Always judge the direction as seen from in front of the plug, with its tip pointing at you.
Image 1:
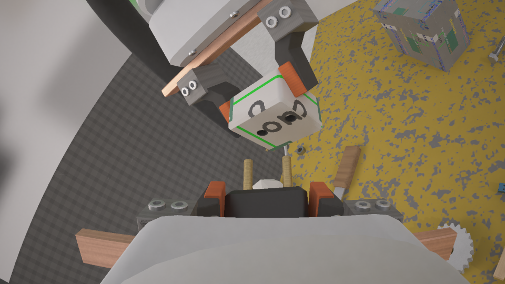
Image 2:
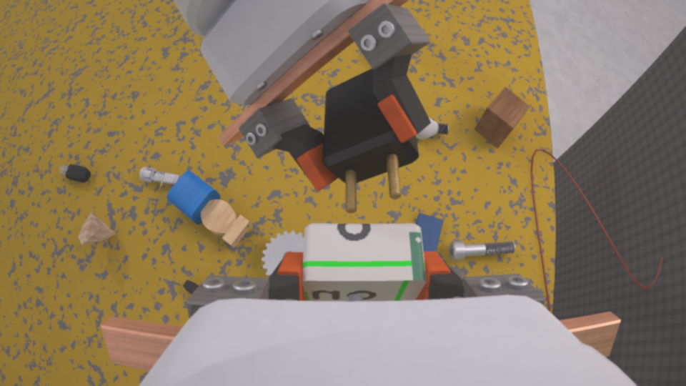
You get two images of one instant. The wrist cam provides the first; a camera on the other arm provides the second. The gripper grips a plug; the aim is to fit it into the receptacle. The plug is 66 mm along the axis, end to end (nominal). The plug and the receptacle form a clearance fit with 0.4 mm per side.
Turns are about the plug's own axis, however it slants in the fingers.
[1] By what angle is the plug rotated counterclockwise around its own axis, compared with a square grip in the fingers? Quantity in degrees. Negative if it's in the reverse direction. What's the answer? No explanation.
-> -12
